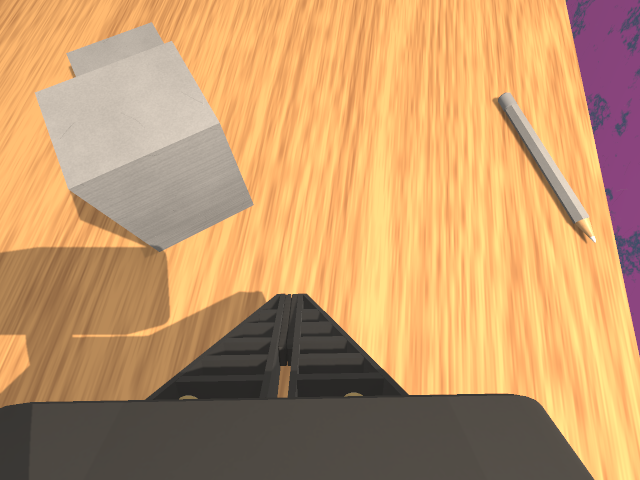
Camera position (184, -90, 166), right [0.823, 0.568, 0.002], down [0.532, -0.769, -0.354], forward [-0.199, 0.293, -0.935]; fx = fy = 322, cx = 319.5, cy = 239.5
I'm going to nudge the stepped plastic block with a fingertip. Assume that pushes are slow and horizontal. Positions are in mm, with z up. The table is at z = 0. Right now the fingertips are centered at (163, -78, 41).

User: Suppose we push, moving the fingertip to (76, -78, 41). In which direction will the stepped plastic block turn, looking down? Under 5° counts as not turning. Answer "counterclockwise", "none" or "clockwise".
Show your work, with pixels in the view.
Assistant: The push goes from (292, 301) to (132, 188).
In the view, it goes mostly left.
The center of mass is at (156, 136). Projected to the push's height, it's at (140, 114).
The push's line passes below the center of mass.
Pushing left, below the center of mass, turns it clockwise.
Answer: clockwise

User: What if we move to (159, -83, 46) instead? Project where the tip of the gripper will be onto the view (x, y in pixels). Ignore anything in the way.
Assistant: (274, 304)

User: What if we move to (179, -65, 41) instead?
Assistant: (344, 295)
